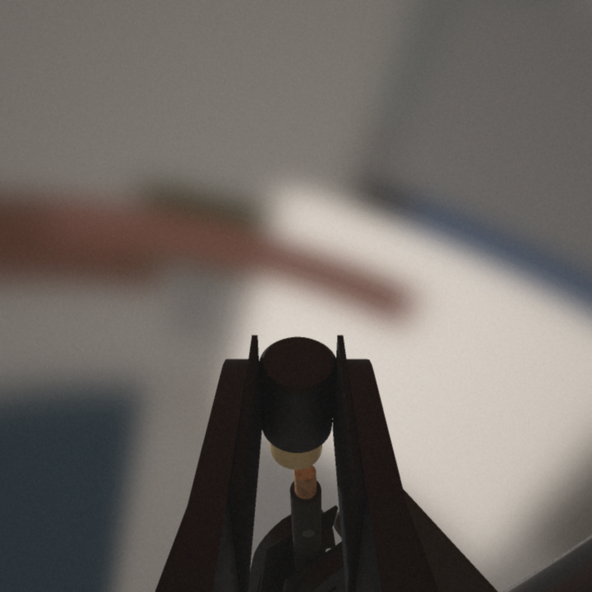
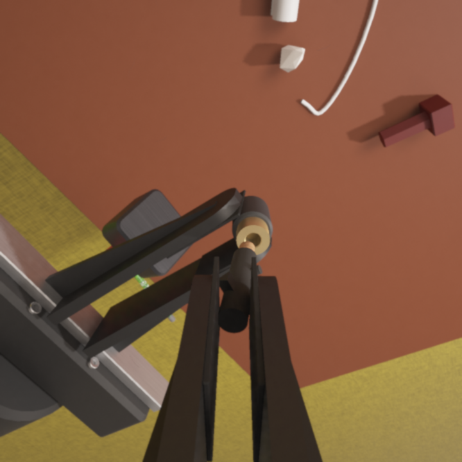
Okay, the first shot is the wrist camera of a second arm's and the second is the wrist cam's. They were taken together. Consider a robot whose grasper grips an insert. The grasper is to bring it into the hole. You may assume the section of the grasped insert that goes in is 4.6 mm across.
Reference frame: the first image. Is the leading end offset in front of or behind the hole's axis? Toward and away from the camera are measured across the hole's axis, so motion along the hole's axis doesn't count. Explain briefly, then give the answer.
The first image: leading end at (305, 471), hole at (296, 446)
The second image: leading end at (247, 247), hole at (253, 240)
Let g be the gap along the axis, d the offset away from the first image's camera, and s the offset to the right in the first image
s ≈ 2.0 mm
In the first image it looks 4.8 mm out along the axis: 0.57 g - 0.82 d + 0.01 s = 4.8
In the second image it looks -2.0 mm across the axis (right is positive): 0.85 d - 0.52 s = -2.0
Solving: g = 6.8 mm, d = -1.1 mm
Answer: In front
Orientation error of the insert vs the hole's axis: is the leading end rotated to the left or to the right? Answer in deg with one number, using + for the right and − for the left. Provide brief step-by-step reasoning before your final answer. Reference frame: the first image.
Leading end at (305, 471)
30 mm back along its center line: (307, 554)
If it were straight, that would be at (301, 540)
The difference has a component of 6.2 px to the right
At about 4.17 px/mm, that's 6.2 / 4.17 = 1.5 mm
Its rear end leans asin(1.5 / 30) = 3° that way, so its leading end points to the left
Answer: -3
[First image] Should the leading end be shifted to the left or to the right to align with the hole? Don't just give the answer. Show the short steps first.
Leading end at (305, 471), hole at (296, 446)
Gap along the axis ≈ 6.8 mm
Pushed straight in, it lands at (306, 451)
Its miss has a component of 10.0 px to the right
Scale that way ≈ 5.09 px/mm
Offset = 10.0 / 5.09 = 2.0 mm
Answer: Left
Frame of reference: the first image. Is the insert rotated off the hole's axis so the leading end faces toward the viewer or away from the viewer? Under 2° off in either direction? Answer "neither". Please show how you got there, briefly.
Leading end at (305, 471)
30 mm back along its center line: (307, 554)
If it were straight, that would be at (301, 540)
The difference has a component of 13.9 px toward the viewer
At about 4.28 px/mm, that's 13.9 / 4.28 = 3.2 mm
Its rear end leans asin(3.2 / 30) = 6° that way, so its leading end points away from the viewer
Answer: Away
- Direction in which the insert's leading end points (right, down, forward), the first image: [-0.03, -0.85, -0.52]
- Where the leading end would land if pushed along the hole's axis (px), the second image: (246, 237)
